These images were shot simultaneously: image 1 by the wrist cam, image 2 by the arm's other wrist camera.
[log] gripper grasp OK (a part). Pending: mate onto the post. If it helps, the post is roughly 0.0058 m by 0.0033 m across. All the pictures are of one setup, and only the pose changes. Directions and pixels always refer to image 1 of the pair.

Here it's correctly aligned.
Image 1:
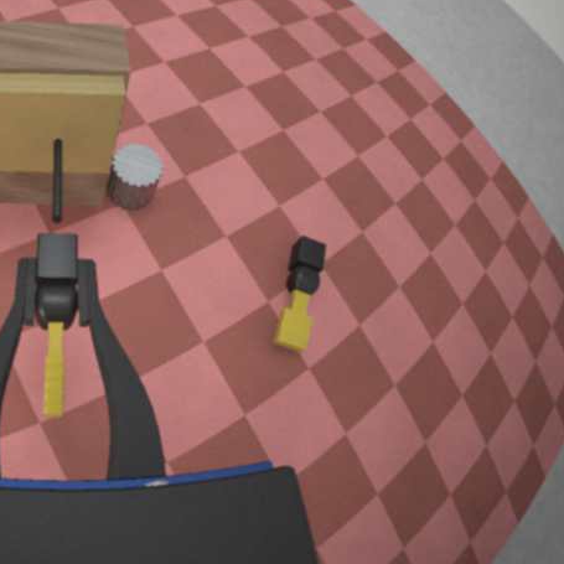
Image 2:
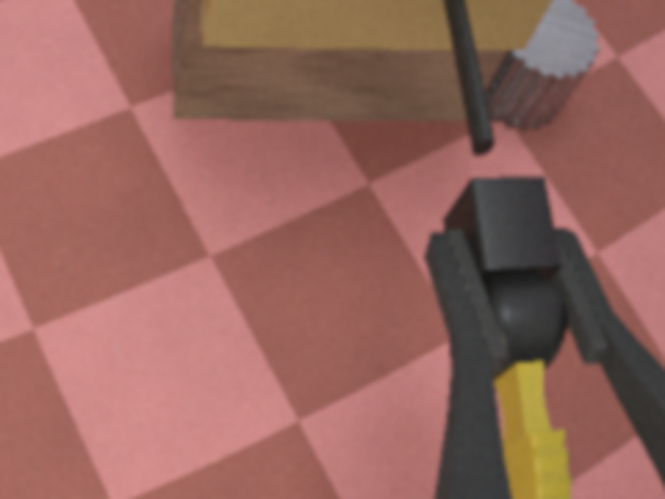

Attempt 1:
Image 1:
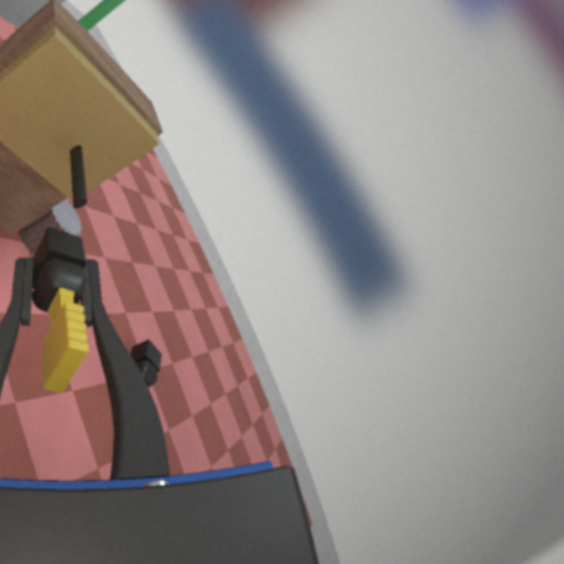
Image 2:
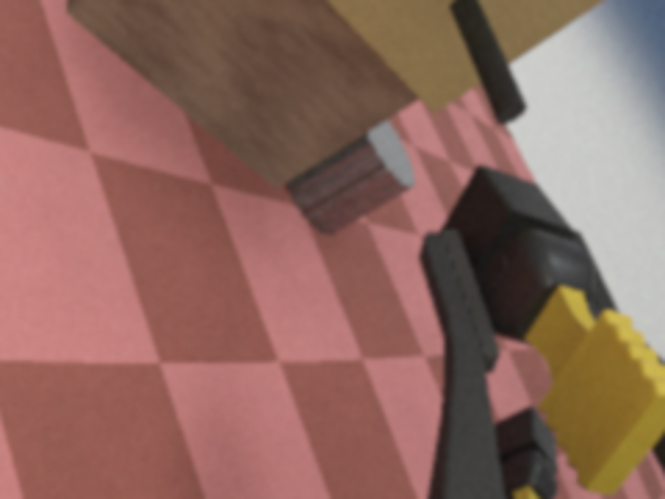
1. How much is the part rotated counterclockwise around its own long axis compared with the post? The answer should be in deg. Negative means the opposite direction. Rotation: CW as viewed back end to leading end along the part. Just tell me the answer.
25
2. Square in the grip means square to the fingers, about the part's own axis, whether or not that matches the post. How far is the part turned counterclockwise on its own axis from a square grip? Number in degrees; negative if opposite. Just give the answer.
-20
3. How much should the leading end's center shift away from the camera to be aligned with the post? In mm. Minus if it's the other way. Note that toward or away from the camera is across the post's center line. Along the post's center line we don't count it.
-4.2
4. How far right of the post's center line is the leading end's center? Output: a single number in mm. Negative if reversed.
-8.4
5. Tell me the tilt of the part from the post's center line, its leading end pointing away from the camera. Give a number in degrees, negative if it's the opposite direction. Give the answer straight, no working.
18

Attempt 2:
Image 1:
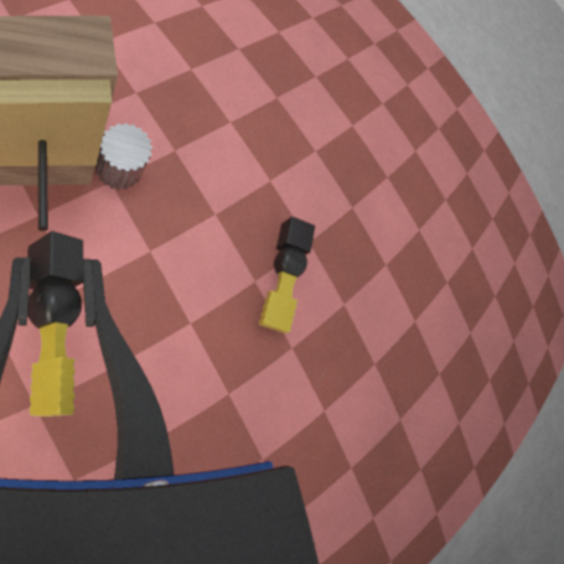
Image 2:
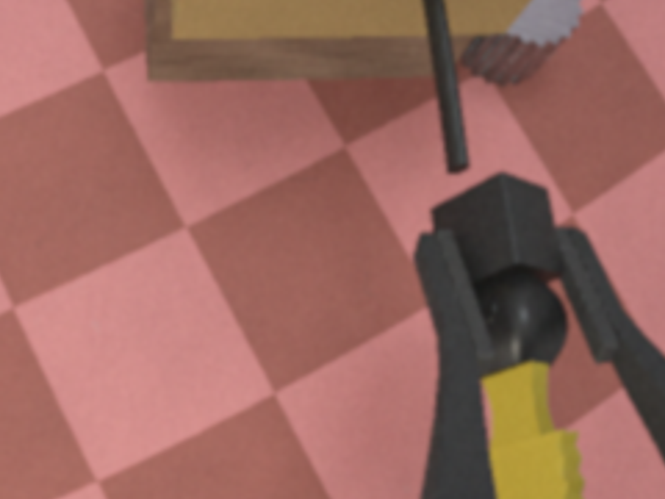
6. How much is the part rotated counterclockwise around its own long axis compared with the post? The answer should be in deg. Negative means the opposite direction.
-31
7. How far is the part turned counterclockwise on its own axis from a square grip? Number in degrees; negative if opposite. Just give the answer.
-31
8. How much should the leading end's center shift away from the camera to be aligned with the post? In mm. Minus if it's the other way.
1.5
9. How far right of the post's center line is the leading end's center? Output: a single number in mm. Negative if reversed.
3.7
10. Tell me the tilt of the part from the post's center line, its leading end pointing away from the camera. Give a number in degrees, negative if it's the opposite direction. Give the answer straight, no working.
10

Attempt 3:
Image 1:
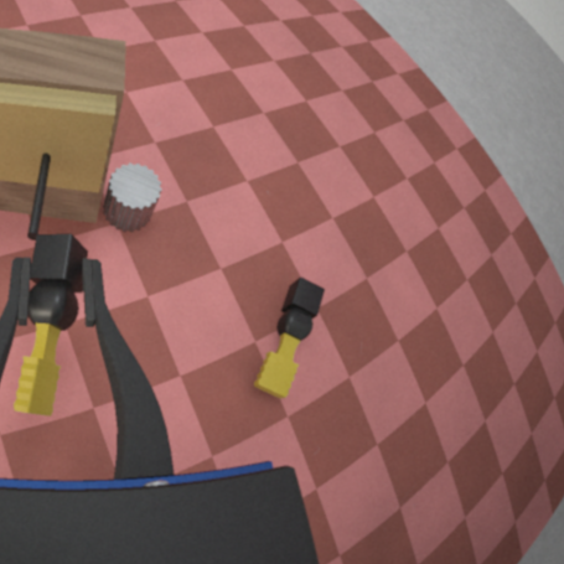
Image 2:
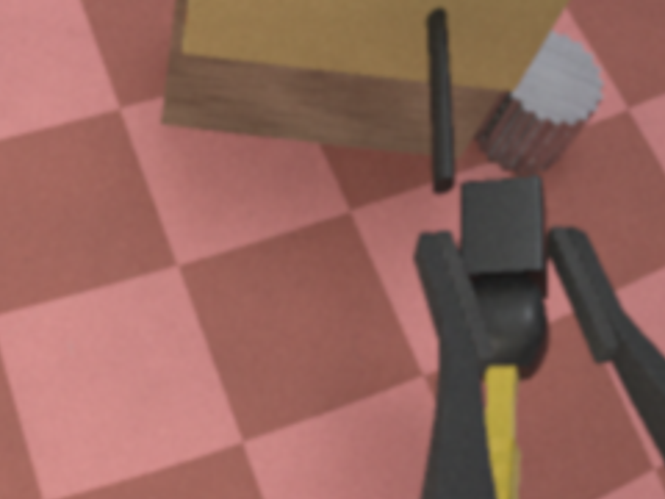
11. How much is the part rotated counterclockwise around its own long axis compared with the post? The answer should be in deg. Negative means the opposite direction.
25
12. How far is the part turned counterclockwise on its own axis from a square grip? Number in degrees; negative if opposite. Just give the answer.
26
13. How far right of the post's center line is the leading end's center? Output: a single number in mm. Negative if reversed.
9.7
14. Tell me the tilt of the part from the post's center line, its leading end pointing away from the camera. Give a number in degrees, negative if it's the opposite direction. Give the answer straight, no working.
-4
